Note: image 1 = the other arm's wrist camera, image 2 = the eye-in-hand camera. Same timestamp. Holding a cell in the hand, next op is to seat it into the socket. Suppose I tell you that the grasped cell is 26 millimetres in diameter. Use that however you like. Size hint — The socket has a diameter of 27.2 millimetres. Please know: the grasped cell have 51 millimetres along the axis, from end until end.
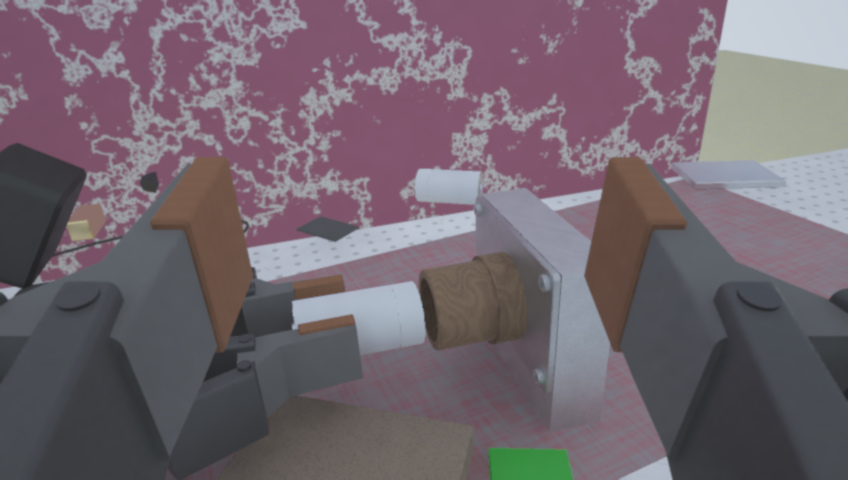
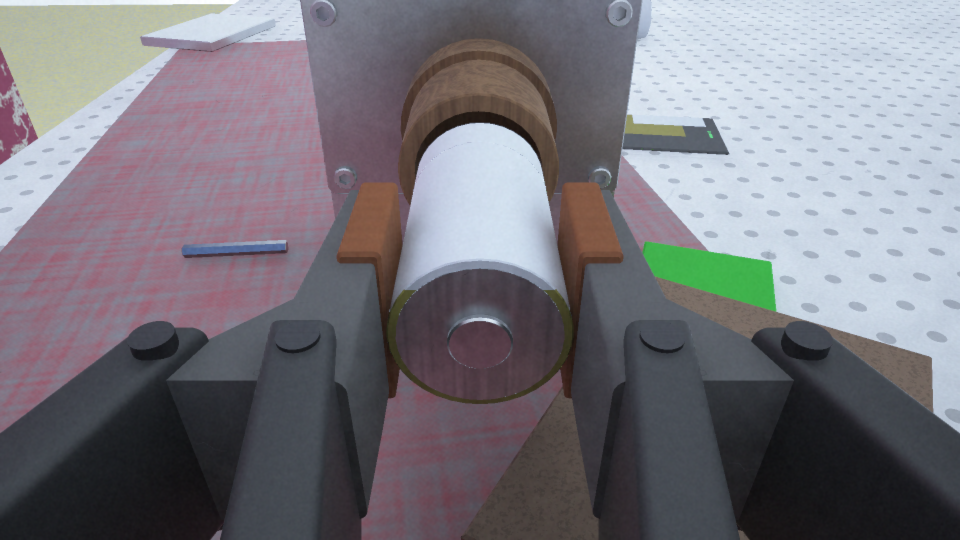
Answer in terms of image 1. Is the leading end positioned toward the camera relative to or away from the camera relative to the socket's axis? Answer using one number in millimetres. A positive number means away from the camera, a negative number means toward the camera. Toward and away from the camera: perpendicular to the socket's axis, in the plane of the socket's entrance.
-0.3

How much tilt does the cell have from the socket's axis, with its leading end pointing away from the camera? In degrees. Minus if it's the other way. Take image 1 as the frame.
0

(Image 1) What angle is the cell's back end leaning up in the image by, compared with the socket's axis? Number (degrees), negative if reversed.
0
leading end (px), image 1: (417, 312)
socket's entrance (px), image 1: (428, 309)
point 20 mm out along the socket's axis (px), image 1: (381, 318)
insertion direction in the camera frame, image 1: [0.97, -0.15, 0.21]
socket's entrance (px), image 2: (478, 173)
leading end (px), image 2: (479, 183)
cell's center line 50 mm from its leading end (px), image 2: (480, 339)
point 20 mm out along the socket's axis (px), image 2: (478, 219)
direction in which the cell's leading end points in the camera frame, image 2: [0.00, -0.55, 0.84]
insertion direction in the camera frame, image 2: [0.00, -0.56, 0.83]
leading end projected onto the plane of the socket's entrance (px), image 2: (479, 173)
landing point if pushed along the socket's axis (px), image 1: (428, 310)

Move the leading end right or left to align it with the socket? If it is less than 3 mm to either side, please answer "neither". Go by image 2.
neither
